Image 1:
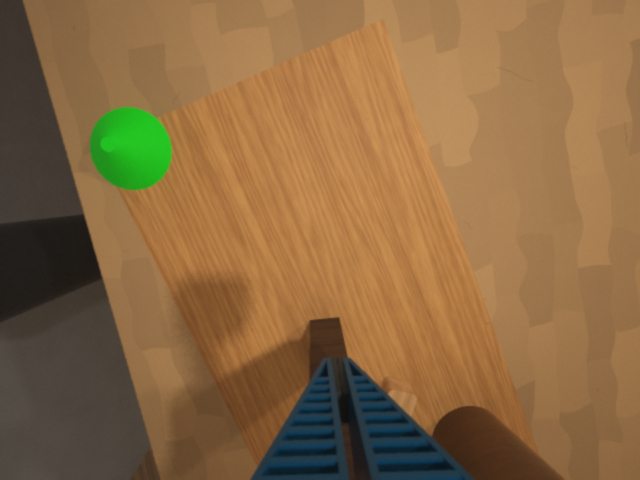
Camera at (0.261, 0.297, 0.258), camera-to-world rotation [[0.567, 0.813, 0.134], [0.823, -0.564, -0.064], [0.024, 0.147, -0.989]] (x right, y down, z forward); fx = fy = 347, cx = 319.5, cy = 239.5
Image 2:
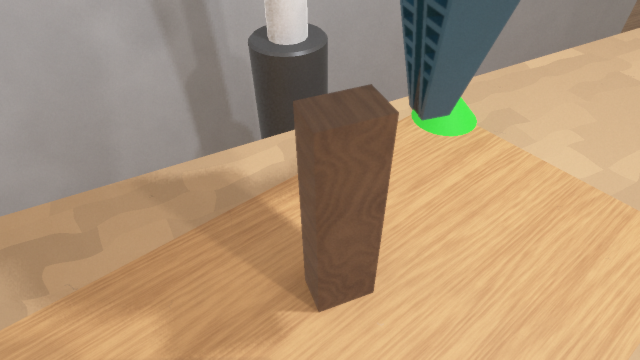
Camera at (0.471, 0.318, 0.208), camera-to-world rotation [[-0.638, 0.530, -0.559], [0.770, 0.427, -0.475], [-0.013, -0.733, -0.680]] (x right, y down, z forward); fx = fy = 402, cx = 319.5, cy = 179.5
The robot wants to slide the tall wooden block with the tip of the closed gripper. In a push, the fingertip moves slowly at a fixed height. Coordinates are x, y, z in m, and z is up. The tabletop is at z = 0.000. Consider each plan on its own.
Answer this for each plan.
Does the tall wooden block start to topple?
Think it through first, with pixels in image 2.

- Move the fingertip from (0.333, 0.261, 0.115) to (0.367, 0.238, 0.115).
Center of mass: (341, 215)
Path: (429, 110) to (336, 127)
The push is 0.115 m up, and the edge of the base is 0.017 m past the center of mass.
Tipping takes table friction over about 0.1, and most tables have more.
Answer: Yes.

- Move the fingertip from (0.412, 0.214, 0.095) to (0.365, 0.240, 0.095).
Center of mass: (341, 215)
Path: (216, 197) to (340, 164)
The push is 0.095 m up, and the edge of the base is 0.017 m past the center of mass.
Tipping takes table friction over about 0.2, and most tables have more.
Answer: Yes.
